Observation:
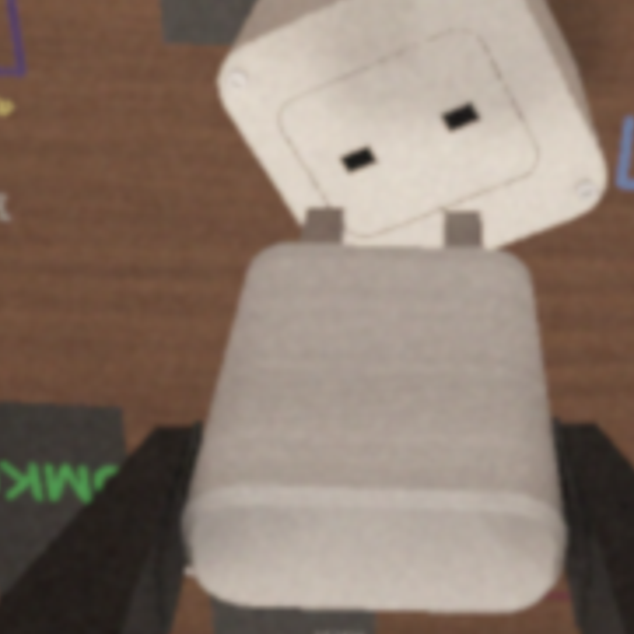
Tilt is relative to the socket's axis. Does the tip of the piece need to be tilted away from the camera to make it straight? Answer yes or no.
yes

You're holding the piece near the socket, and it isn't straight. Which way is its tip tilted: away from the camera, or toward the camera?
toward

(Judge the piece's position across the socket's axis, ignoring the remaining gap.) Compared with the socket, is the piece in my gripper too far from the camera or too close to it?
It's too close to the camera.

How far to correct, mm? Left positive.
-1.3 mm

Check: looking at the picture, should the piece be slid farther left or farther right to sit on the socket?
Farther right

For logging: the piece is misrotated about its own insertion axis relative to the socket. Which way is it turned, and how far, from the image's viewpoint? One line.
clockwise 28 degrees

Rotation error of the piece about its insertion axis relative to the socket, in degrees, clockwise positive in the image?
+28

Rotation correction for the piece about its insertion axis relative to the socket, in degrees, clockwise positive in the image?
-28

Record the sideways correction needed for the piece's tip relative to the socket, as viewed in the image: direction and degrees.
Right, 2°

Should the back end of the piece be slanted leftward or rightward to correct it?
It should be slanted leftward.
